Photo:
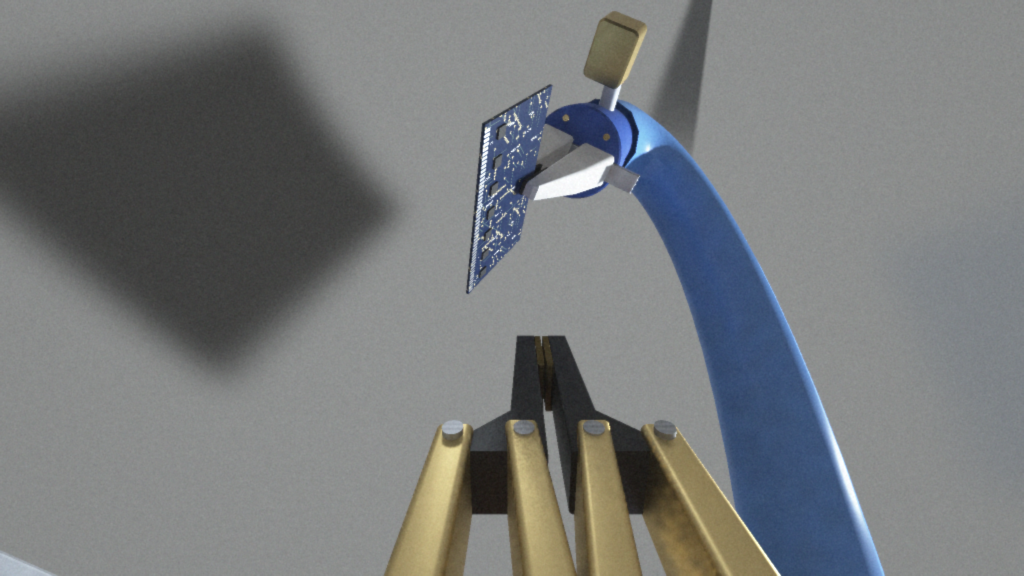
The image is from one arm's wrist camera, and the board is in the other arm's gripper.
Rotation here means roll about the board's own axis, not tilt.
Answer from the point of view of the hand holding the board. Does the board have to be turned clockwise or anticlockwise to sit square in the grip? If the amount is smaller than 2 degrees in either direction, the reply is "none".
Anticlockwise
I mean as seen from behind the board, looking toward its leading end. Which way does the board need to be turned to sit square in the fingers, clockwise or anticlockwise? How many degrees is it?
5 degrees anticlockwise
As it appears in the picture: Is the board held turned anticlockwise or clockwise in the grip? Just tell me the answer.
Anticlockwise
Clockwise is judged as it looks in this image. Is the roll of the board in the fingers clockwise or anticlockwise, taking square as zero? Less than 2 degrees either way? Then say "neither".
Anticlockwise
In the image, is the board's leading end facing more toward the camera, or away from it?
Toward
